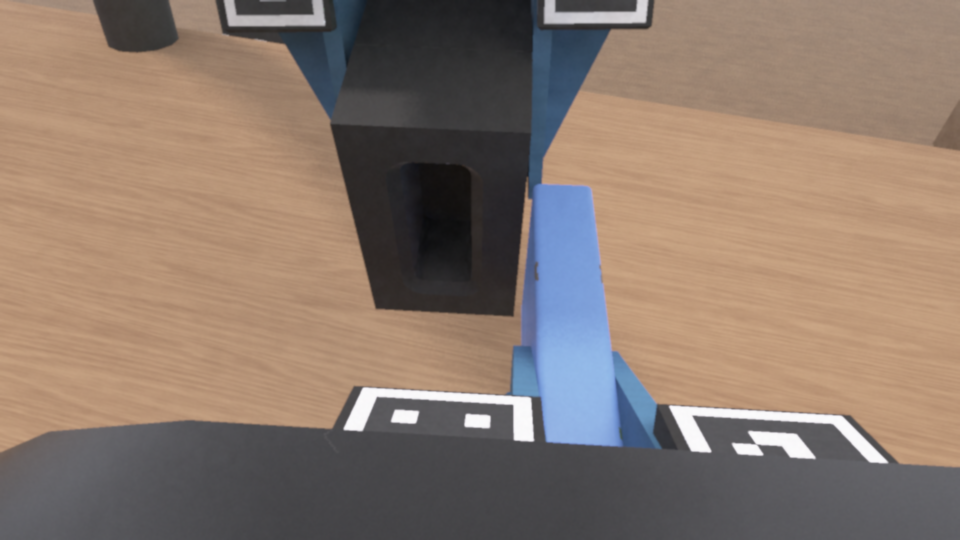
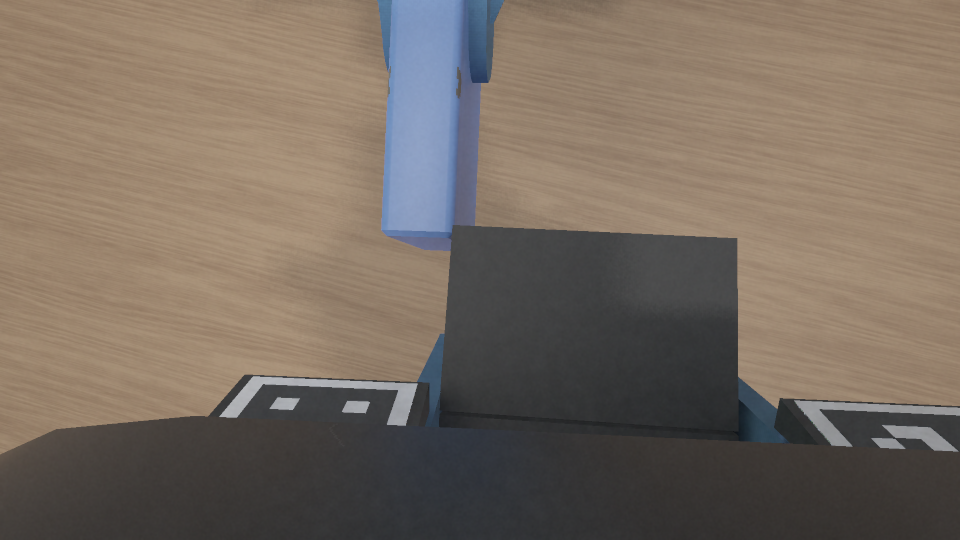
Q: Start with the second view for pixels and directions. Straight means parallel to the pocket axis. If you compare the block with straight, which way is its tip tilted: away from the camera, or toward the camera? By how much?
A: Away from the camera, 8 degrees
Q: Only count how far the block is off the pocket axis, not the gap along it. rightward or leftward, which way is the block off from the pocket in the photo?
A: leftward
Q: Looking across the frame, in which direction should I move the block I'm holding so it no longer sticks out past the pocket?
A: To the right.
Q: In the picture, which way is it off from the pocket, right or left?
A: left
